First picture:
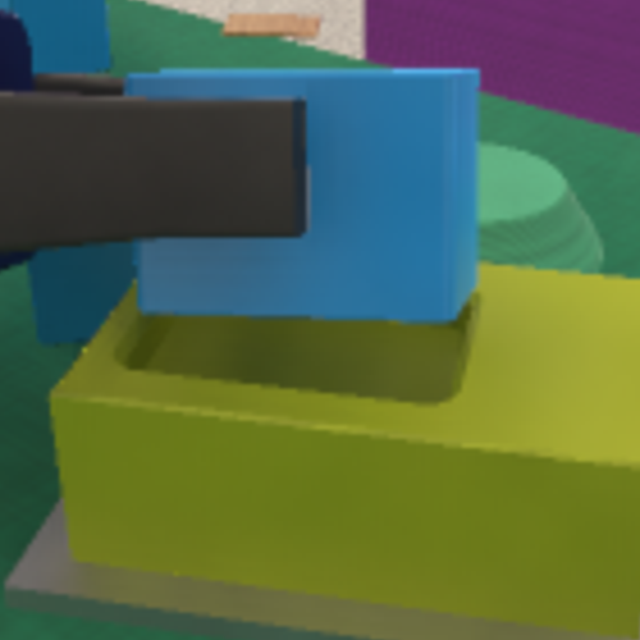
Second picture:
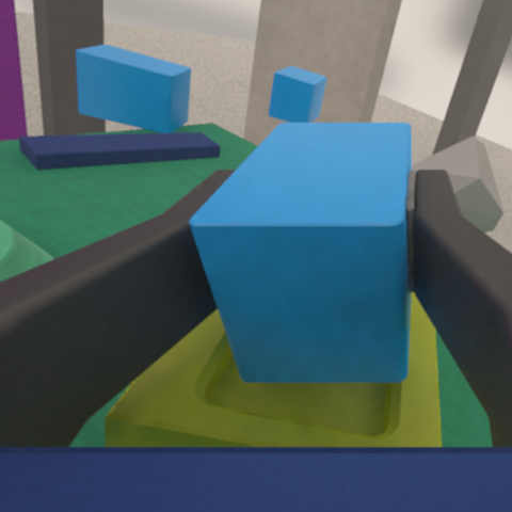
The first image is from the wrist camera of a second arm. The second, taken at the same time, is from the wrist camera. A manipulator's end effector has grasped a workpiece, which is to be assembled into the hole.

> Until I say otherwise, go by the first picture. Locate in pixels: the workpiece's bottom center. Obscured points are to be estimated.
(315, 298)
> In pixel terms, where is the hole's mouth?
(305, 324)
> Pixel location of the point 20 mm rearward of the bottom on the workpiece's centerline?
(313, 186)
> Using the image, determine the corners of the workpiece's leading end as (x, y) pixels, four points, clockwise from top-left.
(134, 313), (201, 277), (478, 284), (453, 323)
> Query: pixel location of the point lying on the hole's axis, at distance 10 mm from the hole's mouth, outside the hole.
(304, 276)
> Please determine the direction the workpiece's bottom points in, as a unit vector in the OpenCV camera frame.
[0.01, 0.97, 0.24]
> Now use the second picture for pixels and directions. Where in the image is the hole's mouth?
(324, 323)
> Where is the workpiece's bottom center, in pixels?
(343, 298)
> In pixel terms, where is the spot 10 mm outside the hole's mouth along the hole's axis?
(332, 294)
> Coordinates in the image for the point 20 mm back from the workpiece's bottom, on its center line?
(335, 235)
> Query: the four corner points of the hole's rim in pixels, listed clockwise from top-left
(281, 250), (400, 280), (390, 433), (197, 395)
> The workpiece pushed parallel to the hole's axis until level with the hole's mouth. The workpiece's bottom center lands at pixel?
(337, 319)
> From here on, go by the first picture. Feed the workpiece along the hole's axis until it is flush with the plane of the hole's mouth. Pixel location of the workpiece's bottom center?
(315, 334)
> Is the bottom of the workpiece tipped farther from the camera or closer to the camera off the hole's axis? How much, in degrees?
18° closer
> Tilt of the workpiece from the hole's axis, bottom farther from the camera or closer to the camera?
closer
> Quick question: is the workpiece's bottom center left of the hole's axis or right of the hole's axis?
right
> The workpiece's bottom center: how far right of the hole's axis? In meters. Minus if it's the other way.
+0.0019
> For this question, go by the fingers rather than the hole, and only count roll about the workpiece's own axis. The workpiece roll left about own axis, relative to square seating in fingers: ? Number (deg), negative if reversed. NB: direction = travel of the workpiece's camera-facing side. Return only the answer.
0
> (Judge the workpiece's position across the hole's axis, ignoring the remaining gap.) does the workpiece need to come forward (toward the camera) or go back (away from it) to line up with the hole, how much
back, 3.5 mm
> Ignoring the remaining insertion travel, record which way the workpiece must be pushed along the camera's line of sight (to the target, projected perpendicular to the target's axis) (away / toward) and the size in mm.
Away, 3.5 mm
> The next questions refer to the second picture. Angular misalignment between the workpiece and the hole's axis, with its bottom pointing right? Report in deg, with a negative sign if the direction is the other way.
+17
